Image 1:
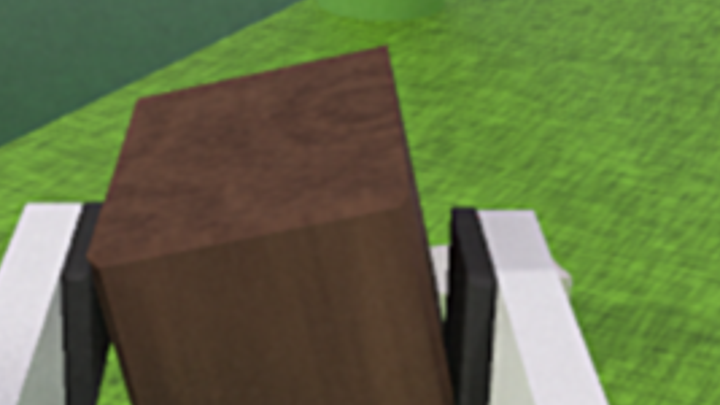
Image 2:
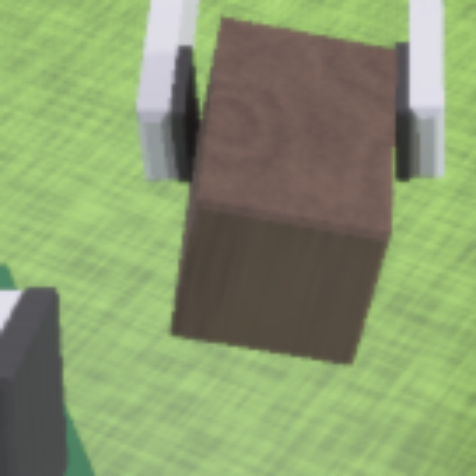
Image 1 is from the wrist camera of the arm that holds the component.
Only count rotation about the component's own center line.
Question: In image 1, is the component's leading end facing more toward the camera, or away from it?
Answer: away

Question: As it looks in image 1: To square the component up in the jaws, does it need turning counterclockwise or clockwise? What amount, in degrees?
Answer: clockwise, 14°

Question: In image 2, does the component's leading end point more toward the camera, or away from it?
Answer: toward

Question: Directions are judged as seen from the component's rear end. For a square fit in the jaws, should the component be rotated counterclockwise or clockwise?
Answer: clockwise

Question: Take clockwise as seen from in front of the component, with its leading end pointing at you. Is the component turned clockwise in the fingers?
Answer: yes
